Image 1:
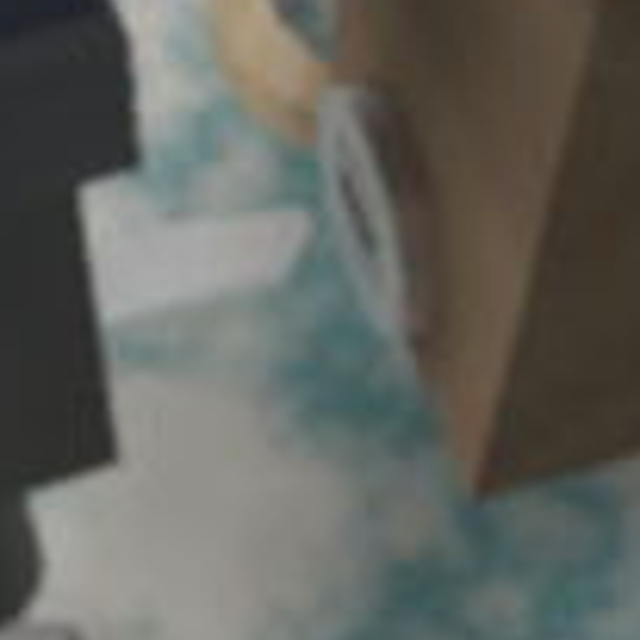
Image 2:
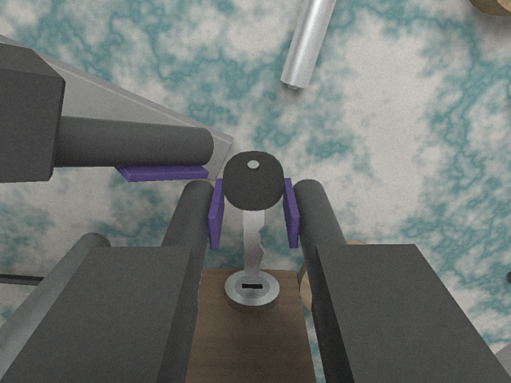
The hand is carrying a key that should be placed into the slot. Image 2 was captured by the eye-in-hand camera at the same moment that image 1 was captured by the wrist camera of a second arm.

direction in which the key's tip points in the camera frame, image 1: [0.94, -0.32, 0.15]
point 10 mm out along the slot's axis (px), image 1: [237, 245]
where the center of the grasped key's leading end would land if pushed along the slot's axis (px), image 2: [253, 285]
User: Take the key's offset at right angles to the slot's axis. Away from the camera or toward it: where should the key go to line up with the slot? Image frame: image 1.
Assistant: Toward it
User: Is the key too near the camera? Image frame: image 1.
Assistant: No
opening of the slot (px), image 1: [358, 214]
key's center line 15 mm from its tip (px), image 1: [128, 280]
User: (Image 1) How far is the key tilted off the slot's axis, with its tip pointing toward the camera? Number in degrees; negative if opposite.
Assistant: -2
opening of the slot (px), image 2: [252, 286]
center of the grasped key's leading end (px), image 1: [308, 225]
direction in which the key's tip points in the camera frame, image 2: [0.01, 0.90, 0.43]
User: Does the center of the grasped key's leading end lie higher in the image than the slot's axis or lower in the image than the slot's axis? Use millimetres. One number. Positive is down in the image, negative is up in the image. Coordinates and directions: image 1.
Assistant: 0
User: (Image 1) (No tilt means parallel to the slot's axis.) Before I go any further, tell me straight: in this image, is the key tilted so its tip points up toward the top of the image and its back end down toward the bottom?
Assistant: Yes
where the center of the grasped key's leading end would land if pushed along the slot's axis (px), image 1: [355, 213]
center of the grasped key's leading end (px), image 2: [254, 276]
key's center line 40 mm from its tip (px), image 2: [253, 177]
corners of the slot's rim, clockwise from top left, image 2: [241, 283], [262, 284], [262, 289], [241, 288]
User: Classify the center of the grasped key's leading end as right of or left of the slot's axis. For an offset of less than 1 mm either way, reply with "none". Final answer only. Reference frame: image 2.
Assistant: none
